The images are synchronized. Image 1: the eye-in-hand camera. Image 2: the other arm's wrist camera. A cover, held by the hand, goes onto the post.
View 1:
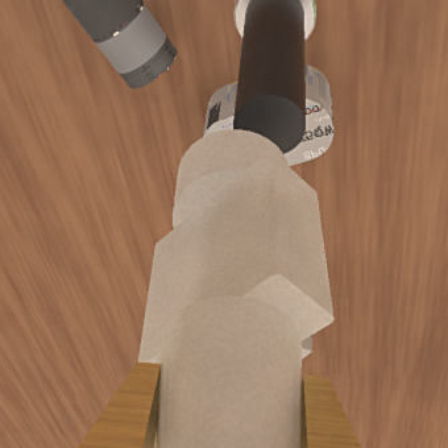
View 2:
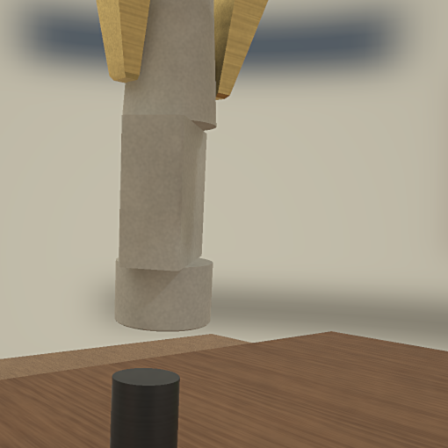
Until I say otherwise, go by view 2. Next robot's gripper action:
Swing the cover's back end 6 deg away from the camera, pivoting on its leading end. Move the cover 3.5 mm left and 7.6 mm towards the camera. Then push it straight on.
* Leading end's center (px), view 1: [233, 178]
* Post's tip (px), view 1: [269, 127]
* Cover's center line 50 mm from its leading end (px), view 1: [230, 357]
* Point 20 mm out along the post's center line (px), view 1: [266, 185]
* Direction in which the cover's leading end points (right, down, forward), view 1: [0.02, -0.69, 0.72]
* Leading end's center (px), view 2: [162, 319]
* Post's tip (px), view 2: [146, 376]
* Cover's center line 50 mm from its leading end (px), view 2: [169, 115]
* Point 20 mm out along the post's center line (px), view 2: [149, 291]
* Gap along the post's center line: 12.5 mm
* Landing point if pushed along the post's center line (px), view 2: [160, 368]
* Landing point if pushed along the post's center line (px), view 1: [237, 143]
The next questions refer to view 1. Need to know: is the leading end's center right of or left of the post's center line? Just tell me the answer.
Left
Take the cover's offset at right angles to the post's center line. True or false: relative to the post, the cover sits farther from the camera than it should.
True
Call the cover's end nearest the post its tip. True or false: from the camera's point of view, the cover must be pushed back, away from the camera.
False
